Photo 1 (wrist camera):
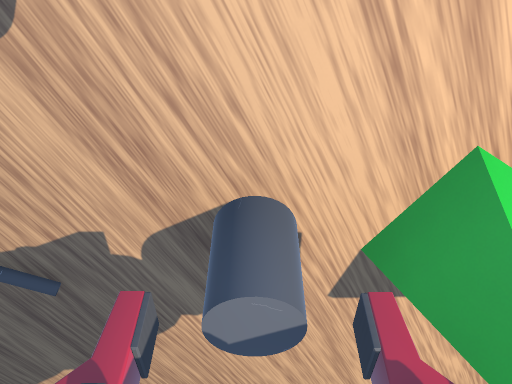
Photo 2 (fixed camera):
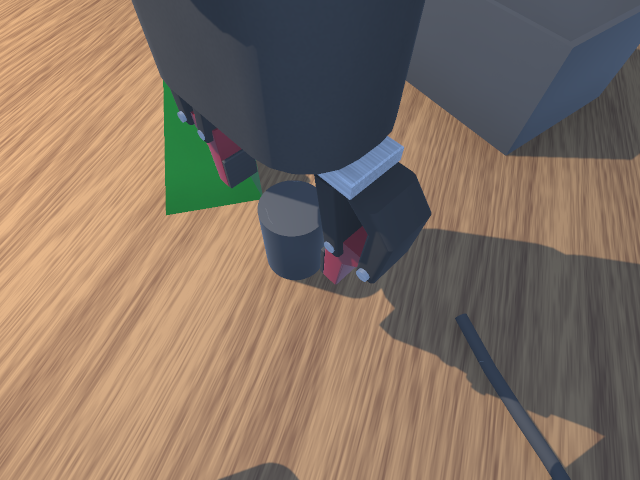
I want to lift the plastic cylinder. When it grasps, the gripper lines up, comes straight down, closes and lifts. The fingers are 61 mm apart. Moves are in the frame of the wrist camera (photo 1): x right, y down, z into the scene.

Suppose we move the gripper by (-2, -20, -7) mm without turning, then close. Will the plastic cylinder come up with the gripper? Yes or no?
No

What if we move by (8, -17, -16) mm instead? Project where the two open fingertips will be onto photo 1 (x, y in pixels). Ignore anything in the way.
(169, 260) and (400, 261)

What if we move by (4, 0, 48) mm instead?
(192, 275) and (336, 276)
